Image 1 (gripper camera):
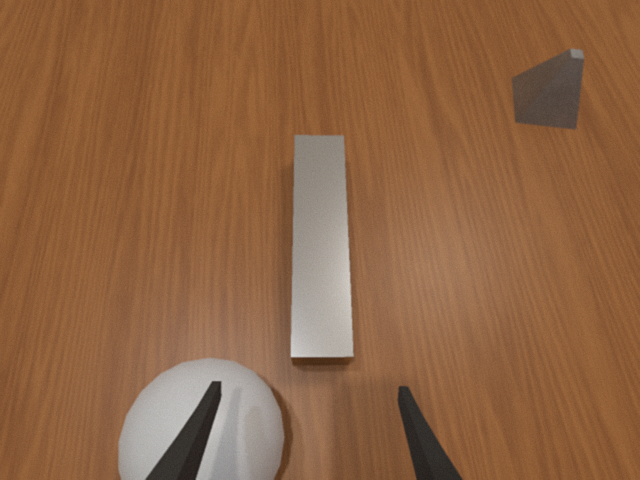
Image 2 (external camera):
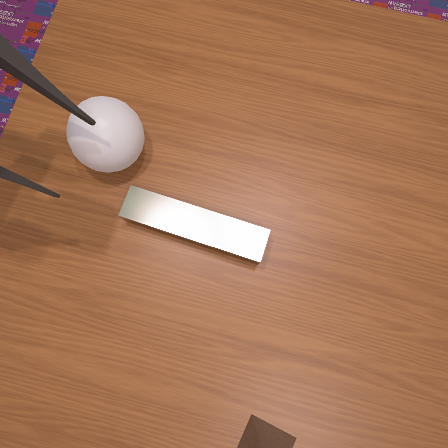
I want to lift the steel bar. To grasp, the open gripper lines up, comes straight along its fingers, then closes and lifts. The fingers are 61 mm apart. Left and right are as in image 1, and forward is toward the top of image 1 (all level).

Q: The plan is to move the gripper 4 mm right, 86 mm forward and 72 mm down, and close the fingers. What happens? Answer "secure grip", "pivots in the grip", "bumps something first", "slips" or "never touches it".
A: secure grip

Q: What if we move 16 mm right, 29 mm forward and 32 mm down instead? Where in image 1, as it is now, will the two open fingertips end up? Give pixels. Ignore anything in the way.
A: (278, 327) and (416, 331)

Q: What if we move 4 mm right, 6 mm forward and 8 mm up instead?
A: (229, 367) and (411, 372)
